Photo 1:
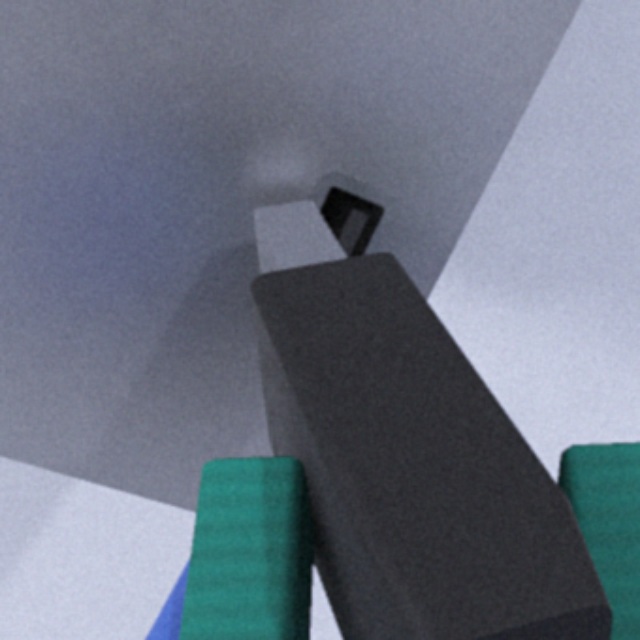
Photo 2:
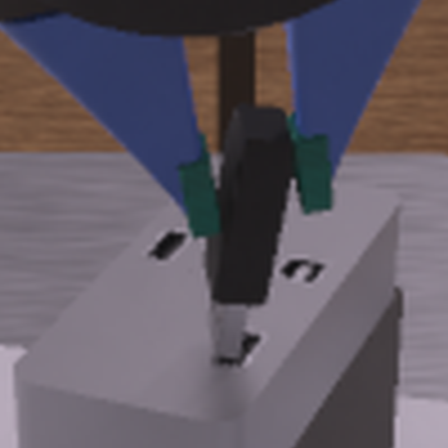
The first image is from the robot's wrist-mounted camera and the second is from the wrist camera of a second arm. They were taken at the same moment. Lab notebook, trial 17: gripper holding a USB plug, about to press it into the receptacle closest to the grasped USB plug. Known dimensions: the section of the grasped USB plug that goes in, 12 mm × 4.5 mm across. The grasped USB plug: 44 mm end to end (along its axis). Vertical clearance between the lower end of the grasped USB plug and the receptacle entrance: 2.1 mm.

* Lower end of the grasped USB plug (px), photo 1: (290, 275)
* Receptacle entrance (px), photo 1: (326, 265)
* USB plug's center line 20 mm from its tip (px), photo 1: (363, 418)
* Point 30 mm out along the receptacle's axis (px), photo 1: (386, 466)
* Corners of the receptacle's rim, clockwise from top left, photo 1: (331, 184), (386, 207), (322, 340), (268, 320)
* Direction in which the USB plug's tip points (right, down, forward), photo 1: [-0.32, -0.53, 0.79]
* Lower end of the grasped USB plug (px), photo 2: (223, 339)
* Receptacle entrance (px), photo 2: (239, 348)
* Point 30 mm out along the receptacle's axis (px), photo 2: (241, 198)
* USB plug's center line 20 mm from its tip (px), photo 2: (241, 245)
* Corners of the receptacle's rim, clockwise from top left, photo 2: (239, 331), (263, 335), (239, 367), (215, 362)
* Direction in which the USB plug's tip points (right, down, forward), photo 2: [-0.13, 0.78, 0.61]
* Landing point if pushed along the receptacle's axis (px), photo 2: (223, 349)
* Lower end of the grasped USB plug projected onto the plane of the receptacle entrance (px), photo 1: (288, 265)
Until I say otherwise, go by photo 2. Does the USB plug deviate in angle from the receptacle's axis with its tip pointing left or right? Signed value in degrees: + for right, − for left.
-8.8
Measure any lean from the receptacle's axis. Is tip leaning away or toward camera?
away
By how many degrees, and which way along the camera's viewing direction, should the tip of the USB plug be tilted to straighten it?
4.5° toward the camera
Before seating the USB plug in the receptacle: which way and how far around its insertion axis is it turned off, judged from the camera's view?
counterclockwise 29.6°
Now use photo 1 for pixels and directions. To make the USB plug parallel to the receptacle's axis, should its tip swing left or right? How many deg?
7.2 deg right
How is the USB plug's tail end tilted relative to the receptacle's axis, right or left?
Right
